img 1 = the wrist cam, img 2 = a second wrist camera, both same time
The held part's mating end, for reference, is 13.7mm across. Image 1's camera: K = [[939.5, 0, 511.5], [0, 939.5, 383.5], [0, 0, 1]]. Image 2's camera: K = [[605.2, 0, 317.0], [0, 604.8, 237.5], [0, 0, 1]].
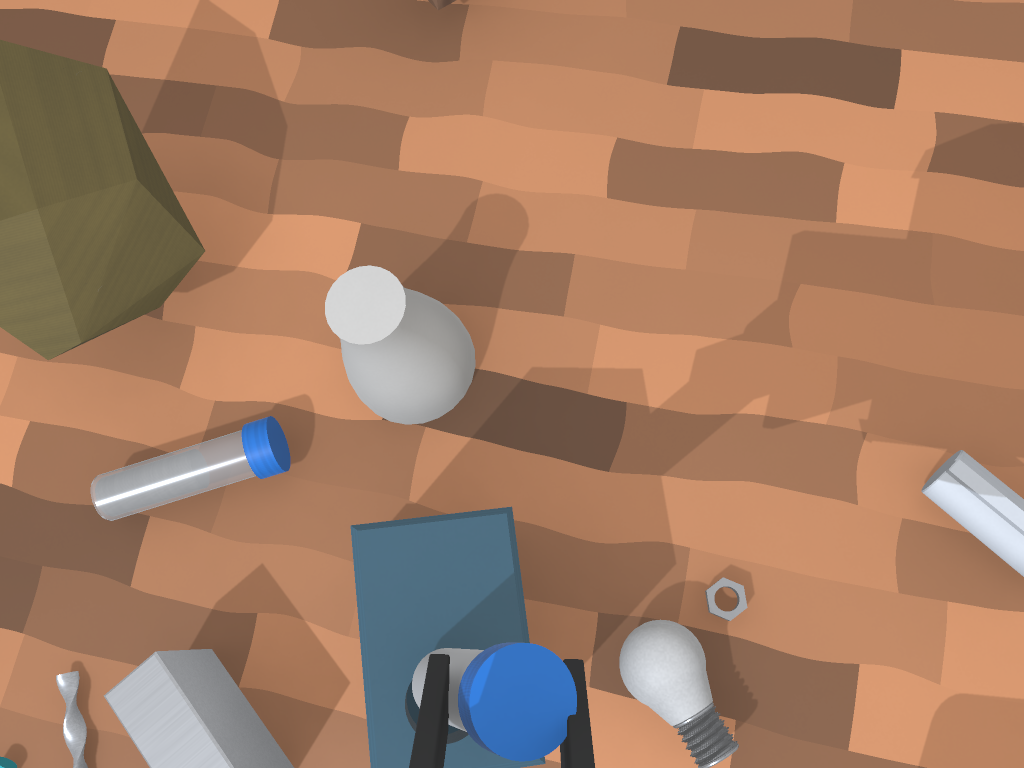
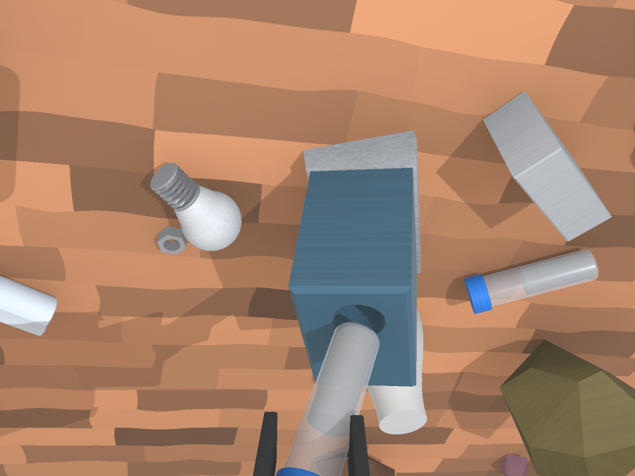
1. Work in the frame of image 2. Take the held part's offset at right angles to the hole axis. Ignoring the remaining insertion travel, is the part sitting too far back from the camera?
Yes.
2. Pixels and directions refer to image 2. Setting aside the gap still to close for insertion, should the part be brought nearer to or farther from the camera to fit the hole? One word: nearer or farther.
nearer
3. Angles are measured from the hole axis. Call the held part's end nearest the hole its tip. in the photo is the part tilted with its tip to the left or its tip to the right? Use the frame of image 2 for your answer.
right
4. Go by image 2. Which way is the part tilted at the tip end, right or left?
Right
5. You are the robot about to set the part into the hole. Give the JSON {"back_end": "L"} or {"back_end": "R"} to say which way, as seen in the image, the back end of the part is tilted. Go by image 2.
{"back_end": "L"}
